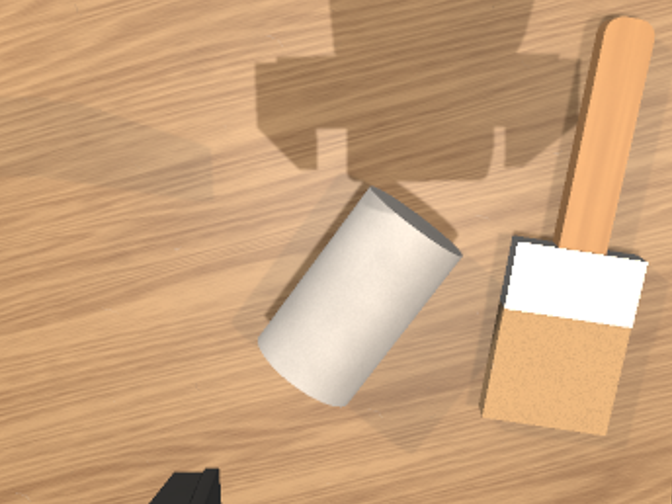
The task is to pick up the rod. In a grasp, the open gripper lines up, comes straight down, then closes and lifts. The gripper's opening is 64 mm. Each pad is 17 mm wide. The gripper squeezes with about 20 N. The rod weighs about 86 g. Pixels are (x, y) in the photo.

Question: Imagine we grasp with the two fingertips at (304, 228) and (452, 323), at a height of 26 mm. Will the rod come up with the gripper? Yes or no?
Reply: Yes
